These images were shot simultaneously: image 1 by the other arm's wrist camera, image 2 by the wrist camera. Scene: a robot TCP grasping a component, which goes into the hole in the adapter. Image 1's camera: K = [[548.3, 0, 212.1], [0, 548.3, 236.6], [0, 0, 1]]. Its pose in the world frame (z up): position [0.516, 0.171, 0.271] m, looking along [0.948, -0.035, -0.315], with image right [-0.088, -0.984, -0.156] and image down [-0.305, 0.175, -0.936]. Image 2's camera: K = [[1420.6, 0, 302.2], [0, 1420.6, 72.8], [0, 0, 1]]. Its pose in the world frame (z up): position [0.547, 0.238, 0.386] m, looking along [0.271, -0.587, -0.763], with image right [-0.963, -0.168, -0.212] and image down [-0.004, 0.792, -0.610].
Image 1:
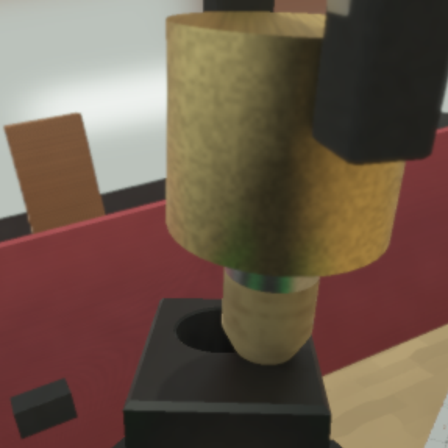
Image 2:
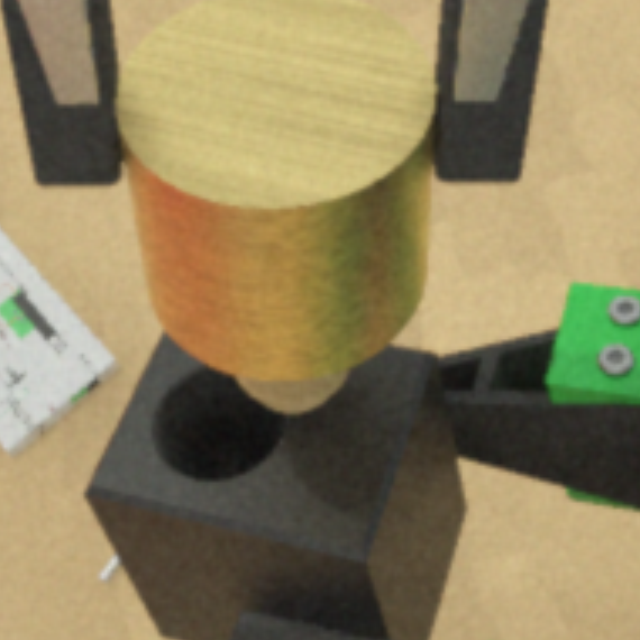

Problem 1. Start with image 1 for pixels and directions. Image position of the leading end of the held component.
(264,344)
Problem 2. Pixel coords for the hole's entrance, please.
(222,327)
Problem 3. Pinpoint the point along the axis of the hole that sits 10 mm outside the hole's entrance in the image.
(222,277)
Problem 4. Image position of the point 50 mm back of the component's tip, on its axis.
(294,30)
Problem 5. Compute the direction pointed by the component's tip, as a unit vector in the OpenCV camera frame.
[-0.03, 0.90, 0.44]
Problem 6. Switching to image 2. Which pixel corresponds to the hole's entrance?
(220,418)
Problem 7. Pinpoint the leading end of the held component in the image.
(293,377)
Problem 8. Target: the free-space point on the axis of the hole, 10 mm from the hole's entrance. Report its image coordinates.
(202,373)
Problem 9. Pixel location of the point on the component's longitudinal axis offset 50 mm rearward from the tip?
(275,95)
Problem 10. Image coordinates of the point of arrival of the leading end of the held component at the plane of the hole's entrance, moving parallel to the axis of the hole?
(294,381)
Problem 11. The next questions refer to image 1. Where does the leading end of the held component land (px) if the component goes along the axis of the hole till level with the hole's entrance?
(264,349)
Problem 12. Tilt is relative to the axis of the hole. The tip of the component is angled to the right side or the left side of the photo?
It is angled to the left side.
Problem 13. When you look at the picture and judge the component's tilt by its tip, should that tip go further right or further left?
The tip should go further right.
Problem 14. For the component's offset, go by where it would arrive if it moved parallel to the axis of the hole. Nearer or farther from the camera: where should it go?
farther
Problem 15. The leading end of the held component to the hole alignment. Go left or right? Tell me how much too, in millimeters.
left, 7.4 mm
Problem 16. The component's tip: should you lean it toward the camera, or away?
toward
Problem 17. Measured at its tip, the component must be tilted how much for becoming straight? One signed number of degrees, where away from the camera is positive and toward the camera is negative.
-8.0°
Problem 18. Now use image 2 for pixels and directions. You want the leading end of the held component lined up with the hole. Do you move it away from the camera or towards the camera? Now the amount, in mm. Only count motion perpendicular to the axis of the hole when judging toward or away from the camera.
towards, 1.3 mm
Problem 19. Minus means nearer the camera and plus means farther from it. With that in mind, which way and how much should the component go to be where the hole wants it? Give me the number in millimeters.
-1.3 mm
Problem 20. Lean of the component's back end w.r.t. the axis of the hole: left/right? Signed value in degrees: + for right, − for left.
8.1
